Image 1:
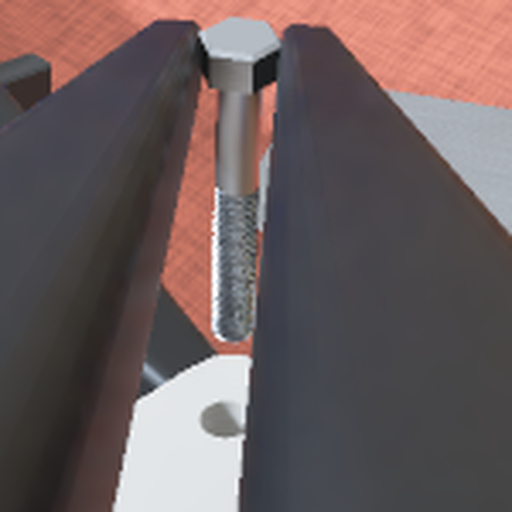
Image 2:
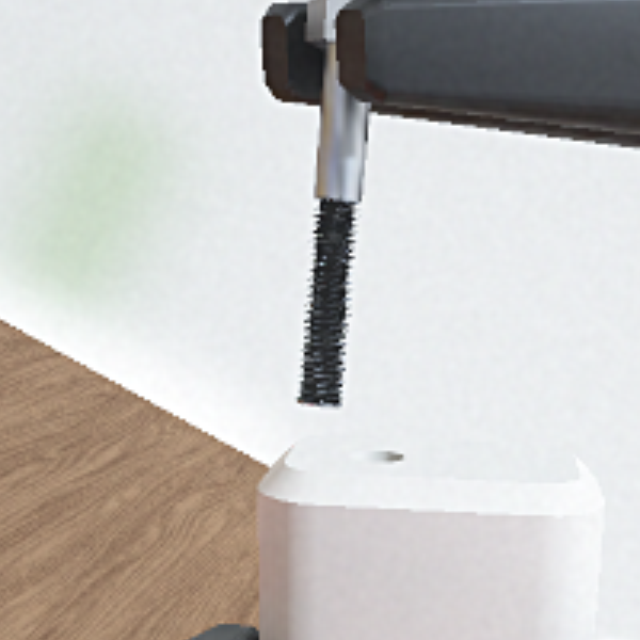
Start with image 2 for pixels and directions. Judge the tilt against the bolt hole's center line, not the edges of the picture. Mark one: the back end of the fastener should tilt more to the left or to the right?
left

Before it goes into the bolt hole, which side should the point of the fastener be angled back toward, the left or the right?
It should be angled back toward the right.

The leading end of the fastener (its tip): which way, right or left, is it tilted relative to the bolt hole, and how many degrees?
Left, 4°

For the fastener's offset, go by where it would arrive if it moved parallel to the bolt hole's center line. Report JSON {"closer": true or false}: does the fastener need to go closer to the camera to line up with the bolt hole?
{"closer": false}

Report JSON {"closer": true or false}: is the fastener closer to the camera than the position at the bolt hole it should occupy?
{"closer": true}

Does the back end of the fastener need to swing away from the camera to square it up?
No

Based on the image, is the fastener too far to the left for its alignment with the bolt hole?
Yes

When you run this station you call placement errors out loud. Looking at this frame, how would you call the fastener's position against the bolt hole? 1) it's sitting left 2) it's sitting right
1
